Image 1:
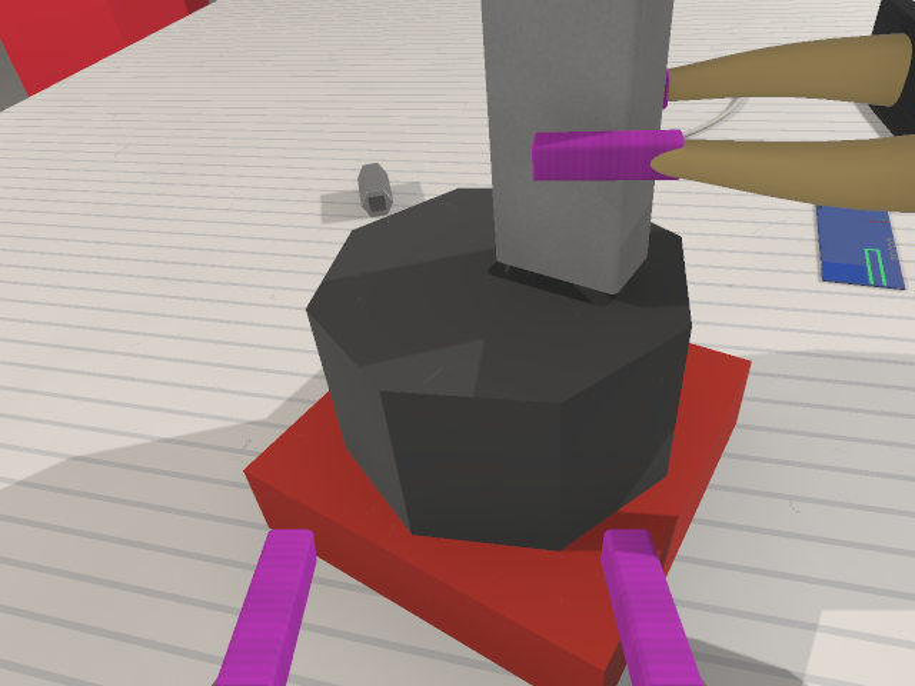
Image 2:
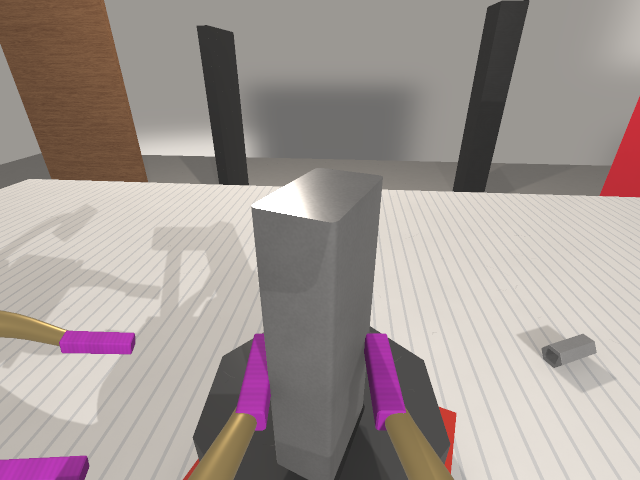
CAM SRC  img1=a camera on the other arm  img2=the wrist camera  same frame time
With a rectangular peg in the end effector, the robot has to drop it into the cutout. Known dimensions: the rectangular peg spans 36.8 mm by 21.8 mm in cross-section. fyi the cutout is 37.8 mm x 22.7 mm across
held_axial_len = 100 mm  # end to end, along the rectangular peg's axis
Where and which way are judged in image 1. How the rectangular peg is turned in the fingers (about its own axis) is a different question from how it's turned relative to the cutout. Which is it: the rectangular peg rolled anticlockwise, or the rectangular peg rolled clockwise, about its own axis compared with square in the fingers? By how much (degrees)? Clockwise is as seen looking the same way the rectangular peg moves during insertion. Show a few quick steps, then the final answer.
Across its lower end, its midline runs from (513, 242) to (633, 274)
Square in the fingers, that would run from (505, 256) to (638, 258)
So it's rolled about 25° clockwise
Final answer: clockwise, 25°
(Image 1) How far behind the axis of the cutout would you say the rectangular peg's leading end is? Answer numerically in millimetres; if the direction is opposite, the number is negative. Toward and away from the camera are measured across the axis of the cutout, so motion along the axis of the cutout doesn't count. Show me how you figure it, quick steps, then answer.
Image 1: lower end at (570, 257), cutout at (561, 269)
Image 2: lower end at (322, 430), cutout at (326, 431)
Let g be the gap along the axis, d the offset away from image 1's camera, and s the offset to the right in image 1
s ≈ 2.6 mm
In image 1 it looks 3.2 mm out along the axis: 0.83 g + 0.56 d = 3.2
In image 2 it looks -1.3 mm across the axis (right is positive): 1.0 d + 0.06 s = -1.3
Solving: g = 4.8 mm, d = -1.5 mm
Final answer: -1.5
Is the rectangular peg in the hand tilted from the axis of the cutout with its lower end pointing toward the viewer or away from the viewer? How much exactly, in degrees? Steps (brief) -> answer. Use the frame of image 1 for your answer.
If it were straight, the rectangular peg would be seen about 57° from end-on
It's seen about 57° from end-on
Its upper end leans 57 - 57 = 0°
Final answer: 0°
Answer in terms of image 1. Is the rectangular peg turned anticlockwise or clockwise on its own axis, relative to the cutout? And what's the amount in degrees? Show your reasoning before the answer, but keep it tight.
Across its lower end, its midline runs from (513, 242) to (633, 274)
Matched to the cutout, that would run from (513, 242) to (633, 273)
So it's rolled about 1° clockwise
Final answer: clockwise, 1°
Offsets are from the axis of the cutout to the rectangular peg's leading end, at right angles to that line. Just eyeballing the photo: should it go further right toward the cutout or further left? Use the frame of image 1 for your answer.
It should go further left.
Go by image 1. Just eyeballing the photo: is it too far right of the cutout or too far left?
It's too far right.
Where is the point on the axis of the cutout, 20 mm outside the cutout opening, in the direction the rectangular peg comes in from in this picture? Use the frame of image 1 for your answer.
(561, 206)
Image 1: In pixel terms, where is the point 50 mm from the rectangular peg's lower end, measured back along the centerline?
(574, 75)
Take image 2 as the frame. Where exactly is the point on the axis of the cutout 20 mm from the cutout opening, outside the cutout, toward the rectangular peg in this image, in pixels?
(326, 399)
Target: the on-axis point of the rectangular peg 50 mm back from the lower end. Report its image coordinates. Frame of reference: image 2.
(323, 335)
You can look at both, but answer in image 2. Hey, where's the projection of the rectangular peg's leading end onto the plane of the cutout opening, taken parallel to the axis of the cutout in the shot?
(322, 438)
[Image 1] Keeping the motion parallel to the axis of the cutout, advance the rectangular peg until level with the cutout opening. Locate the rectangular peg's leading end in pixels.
(570, 272)
